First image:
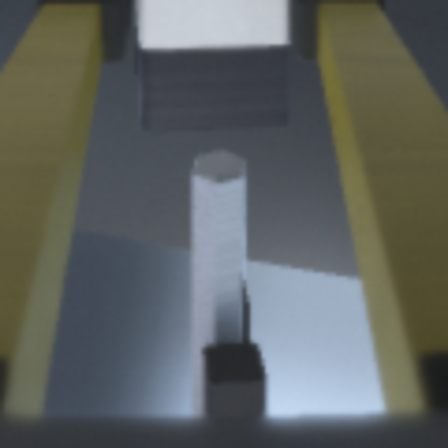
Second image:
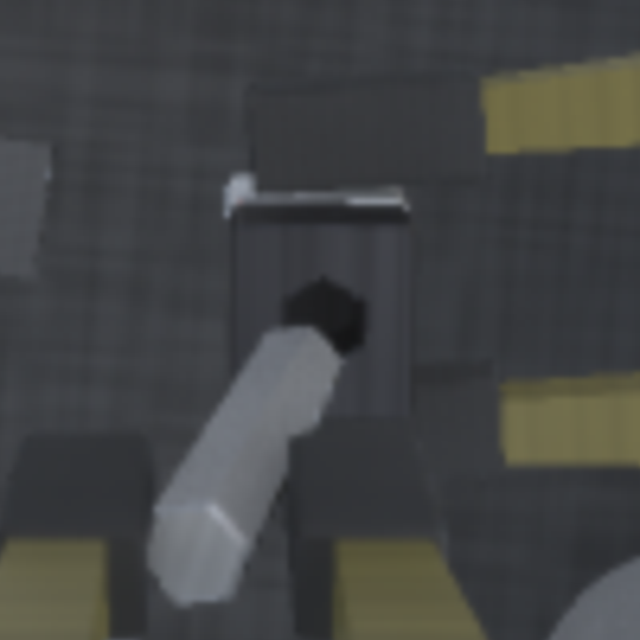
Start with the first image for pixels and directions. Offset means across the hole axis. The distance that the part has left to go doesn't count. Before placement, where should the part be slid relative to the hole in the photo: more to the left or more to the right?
It should be slid more to the left.

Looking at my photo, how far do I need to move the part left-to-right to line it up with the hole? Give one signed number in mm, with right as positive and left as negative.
-1 mm

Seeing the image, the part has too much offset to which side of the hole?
The right

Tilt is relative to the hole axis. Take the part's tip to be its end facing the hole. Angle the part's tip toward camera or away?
away

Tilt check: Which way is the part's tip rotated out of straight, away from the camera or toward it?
The tip is rotated 9.8° toward the camera.

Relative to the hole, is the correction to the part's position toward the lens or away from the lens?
Toward the lens
